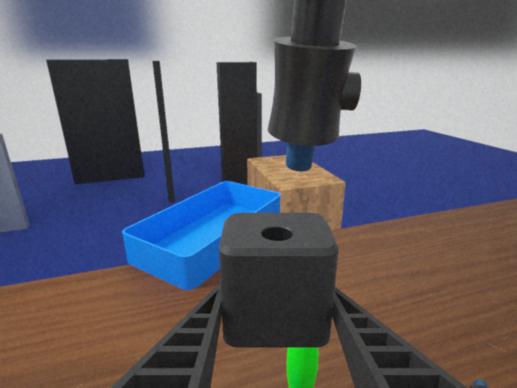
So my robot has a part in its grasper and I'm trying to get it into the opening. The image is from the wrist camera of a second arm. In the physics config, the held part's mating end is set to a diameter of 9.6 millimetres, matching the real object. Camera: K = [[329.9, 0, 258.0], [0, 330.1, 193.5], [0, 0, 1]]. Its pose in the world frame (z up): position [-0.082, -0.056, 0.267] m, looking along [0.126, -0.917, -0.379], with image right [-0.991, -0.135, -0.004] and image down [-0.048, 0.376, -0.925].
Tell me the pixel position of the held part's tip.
[298, 165]
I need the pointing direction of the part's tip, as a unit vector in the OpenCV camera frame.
[-0.05, 0.85, 0.53]
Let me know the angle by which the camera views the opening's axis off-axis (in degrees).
63 degrees
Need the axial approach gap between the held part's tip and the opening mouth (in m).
0.0217 m
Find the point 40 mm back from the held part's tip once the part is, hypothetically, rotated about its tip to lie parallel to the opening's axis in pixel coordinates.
[303, 44]
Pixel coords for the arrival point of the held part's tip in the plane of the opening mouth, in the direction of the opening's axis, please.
[296, 220]
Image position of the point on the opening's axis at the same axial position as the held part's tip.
[278, 174]
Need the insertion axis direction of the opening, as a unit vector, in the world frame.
[0.00, 0.03, -1.00]
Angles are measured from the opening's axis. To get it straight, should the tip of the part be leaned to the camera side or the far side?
Lean it 11° to the camera side.
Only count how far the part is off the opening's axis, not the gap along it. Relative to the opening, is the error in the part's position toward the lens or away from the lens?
Away from the lens
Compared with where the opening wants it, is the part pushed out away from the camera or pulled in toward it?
Pushed out
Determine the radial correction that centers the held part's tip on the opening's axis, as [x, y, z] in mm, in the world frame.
[6.4, 11.5, 0.4]
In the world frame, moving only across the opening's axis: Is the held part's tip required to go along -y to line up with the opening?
No
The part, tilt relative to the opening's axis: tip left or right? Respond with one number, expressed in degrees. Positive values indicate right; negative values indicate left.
-4
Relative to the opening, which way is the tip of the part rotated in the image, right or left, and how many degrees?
Left, 4 degrees
